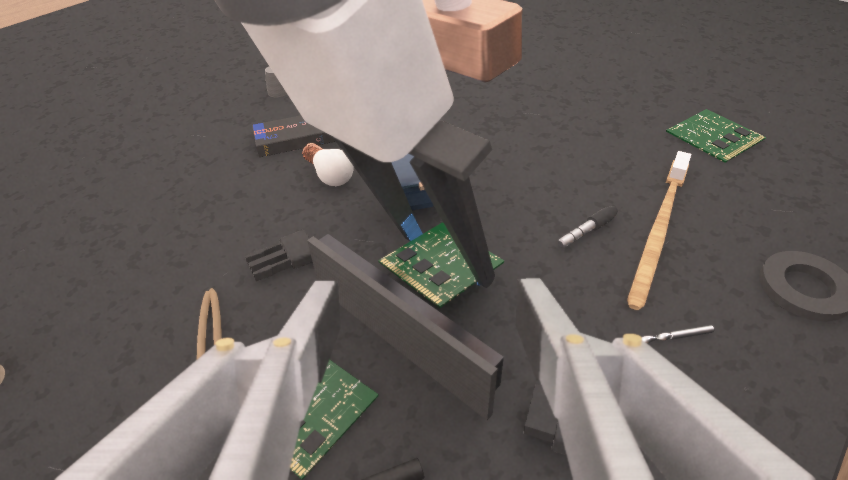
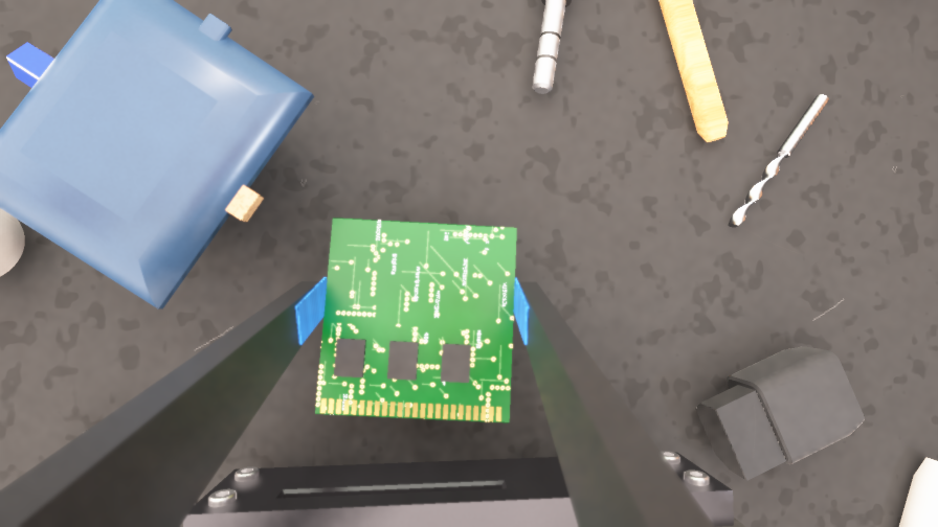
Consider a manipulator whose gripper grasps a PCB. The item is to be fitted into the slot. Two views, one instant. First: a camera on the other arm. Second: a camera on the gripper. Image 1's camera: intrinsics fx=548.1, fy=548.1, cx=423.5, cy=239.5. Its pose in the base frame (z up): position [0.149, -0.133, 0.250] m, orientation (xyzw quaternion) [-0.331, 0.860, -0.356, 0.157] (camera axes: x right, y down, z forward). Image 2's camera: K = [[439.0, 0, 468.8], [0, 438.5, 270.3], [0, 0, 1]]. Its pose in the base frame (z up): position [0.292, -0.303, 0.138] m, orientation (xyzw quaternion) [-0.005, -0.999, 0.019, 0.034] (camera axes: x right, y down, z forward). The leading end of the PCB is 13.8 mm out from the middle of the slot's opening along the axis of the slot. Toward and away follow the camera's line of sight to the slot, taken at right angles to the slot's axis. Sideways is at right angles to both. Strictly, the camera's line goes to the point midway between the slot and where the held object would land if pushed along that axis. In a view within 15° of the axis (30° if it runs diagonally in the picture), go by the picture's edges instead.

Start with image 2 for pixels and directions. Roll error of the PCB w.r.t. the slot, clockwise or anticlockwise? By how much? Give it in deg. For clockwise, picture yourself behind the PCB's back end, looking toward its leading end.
clockwise, 3°
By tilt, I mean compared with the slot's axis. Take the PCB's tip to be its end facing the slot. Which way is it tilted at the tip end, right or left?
left
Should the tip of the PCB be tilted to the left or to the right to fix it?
The tip should be tilted to the right.
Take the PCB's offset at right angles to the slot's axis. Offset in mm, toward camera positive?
-9.7 mm
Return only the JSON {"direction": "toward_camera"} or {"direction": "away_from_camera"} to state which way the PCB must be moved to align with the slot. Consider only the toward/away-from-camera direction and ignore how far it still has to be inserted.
{"direction": "toward_camera"}
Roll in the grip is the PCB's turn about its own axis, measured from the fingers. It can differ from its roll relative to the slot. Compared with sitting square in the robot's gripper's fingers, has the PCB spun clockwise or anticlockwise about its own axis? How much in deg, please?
0°
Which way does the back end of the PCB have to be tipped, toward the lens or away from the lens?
Toward the lens
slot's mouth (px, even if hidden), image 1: (383, 281)
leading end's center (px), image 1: (407, 283)
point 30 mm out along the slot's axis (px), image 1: (421, 251)
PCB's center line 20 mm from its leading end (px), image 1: (433, 266)
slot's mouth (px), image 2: (394, 489)
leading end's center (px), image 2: (412, 418)
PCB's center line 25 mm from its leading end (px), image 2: (419, 322)
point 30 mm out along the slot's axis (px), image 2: (393, 362)
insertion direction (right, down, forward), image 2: [0.01, 1.00, -0.04]
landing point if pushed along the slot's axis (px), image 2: (413, 470)
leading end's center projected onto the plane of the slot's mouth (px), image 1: (389, 297)
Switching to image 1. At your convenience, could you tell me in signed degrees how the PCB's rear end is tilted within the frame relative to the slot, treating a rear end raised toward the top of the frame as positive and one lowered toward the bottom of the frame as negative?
-6°
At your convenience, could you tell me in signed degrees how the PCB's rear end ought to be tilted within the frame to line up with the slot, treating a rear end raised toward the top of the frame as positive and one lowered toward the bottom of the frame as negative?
+6°
